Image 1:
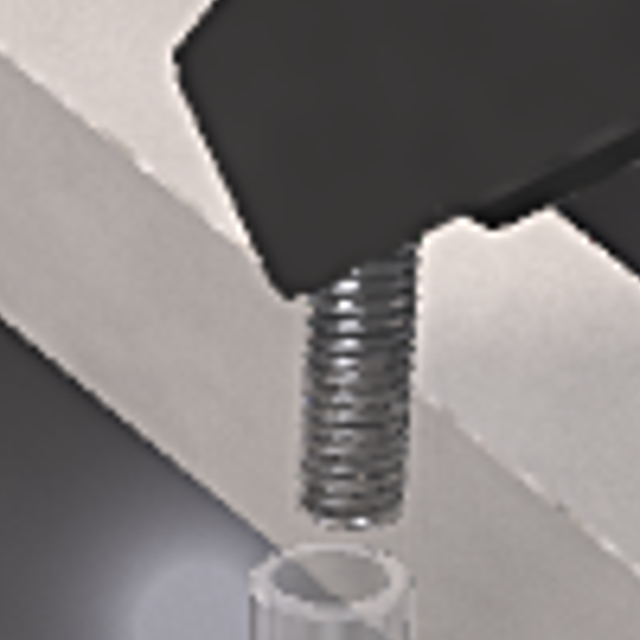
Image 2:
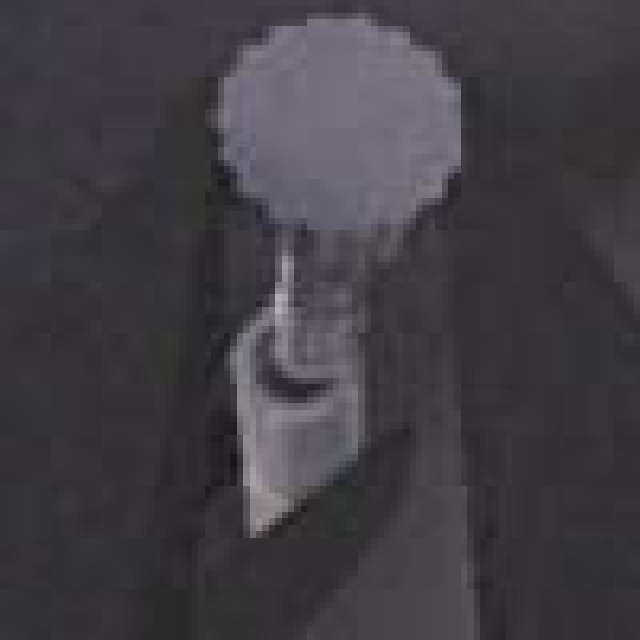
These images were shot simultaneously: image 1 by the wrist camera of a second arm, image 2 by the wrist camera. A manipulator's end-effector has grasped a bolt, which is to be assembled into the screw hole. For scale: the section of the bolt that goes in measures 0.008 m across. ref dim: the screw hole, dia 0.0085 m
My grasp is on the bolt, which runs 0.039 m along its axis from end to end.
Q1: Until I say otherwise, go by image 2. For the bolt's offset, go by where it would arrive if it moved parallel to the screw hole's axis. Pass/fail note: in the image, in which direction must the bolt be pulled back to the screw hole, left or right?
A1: Left
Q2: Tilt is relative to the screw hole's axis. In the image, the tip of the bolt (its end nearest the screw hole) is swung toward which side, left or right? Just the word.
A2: left
